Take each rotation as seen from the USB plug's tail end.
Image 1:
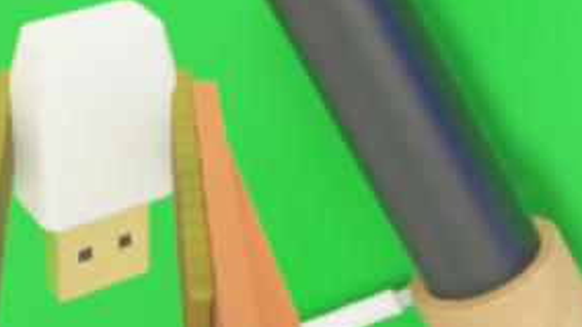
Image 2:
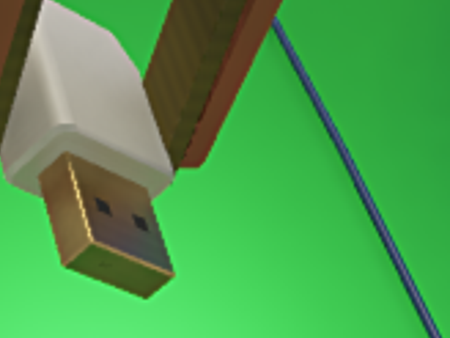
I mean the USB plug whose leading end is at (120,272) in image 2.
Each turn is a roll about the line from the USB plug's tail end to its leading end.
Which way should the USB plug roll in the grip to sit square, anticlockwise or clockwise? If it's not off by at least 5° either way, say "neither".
Clockwise
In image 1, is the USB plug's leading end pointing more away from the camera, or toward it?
Away
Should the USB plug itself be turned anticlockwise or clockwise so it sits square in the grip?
Clockwise
